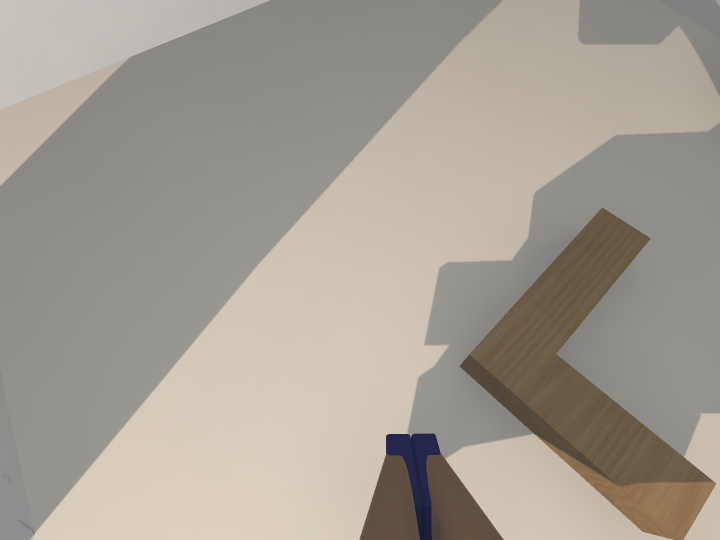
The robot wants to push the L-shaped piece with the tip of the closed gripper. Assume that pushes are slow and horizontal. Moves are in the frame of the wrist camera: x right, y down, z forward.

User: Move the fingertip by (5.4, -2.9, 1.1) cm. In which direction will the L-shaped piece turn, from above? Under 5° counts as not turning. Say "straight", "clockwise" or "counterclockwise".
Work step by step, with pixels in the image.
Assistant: The push goes from (411, 461) to (561, 362).
In the image, it goes mostly right.
The center of mass is at (570, 352). Projected to the push's height, it's at (575, 349).
The push's line passes through the center of mass.
Pushing right, through the center of mass, slides it with almost no turn.
Answer: straight
